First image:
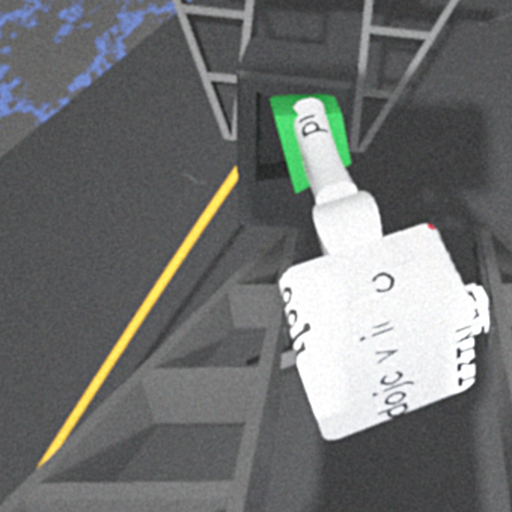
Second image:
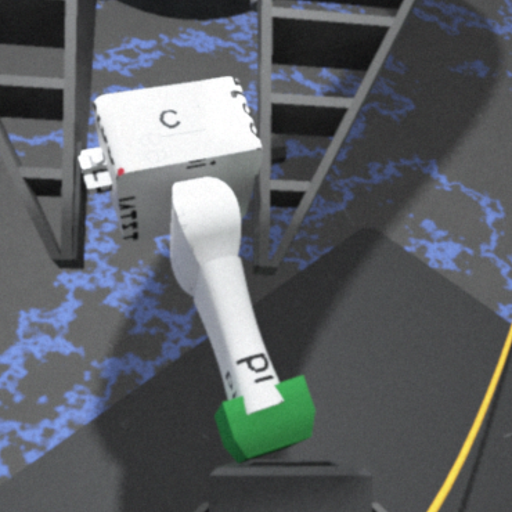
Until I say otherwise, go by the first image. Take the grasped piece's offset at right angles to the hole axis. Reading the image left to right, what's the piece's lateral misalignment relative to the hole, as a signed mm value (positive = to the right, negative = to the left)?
+2.6 mm

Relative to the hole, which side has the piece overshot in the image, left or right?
Right

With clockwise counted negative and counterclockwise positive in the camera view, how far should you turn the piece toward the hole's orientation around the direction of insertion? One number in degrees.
-13°

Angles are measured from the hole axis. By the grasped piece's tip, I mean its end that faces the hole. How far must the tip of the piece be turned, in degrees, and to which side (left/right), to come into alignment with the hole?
19 degrees, right

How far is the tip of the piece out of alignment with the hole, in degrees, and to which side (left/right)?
19 degrees, left

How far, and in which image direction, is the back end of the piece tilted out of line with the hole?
19° to the right

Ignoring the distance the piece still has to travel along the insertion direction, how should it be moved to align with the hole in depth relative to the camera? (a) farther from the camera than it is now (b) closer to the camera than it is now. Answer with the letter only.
a
